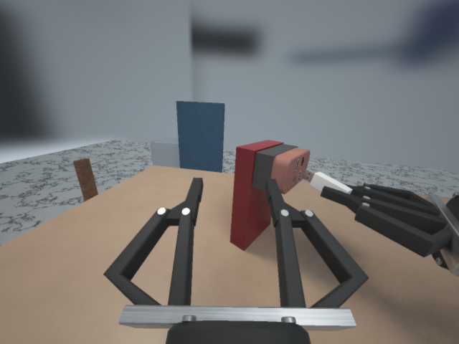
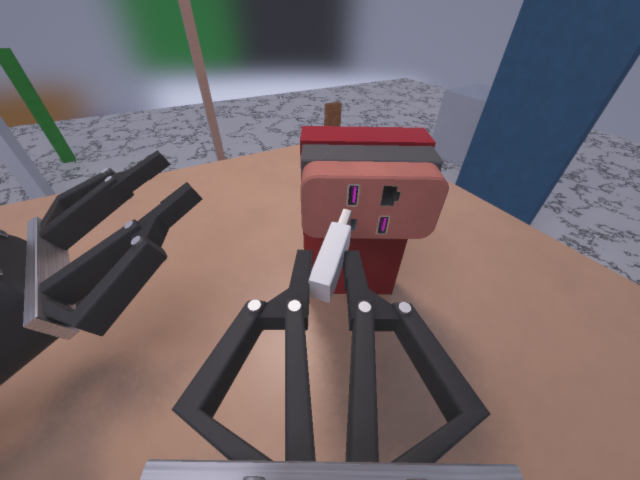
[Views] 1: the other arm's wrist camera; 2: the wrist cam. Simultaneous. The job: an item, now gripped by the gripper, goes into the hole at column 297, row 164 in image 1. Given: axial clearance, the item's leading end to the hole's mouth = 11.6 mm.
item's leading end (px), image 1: (305, 173)
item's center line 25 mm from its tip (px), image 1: (325, 184)
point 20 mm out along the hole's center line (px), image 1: (315, 169)
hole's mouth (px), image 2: (352, 195)
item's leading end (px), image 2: (346, 217)
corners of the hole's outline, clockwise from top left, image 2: (349, 185), (358, 185), (356, 205), (347, 205)
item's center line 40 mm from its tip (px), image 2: (324, 279)
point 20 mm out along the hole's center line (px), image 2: (356, 217)
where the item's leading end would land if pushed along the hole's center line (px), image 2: (345, 205)
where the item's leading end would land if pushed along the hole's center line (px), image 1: (295, 170)
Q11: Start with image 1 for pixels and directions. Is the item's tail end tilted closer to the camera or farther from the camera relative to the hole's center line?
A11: closer
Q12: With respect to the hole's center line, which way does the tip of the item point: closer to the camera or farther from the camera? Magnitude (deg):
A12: farther, 14°
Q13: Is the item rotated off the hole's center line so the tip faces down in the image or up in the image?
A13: up
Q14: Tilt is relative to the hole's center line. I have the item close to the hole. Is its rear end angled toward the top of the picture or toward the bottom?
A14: Bottom
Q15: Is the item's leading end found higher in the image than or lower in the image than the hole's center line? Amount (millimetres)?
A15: lower, 7 mm
